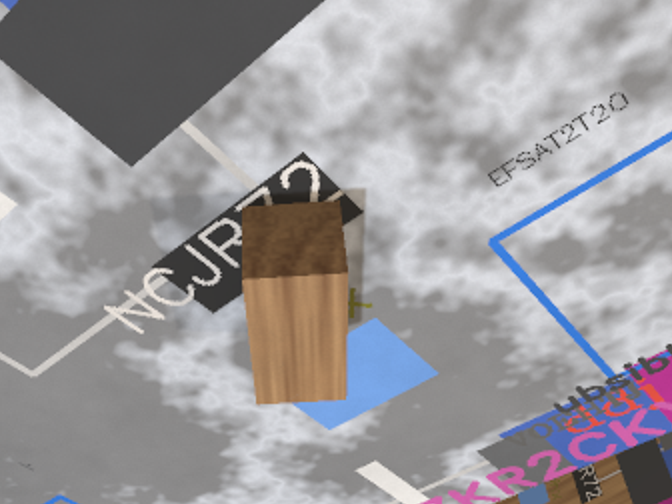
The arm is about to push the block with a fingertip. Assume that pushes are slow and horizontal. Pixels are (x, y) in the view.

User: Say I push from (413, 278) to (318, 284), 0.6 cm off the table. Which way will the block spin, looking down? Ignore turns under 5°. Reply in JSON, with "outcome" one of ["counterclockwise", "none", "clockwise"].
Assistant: {"outcome": "none"}
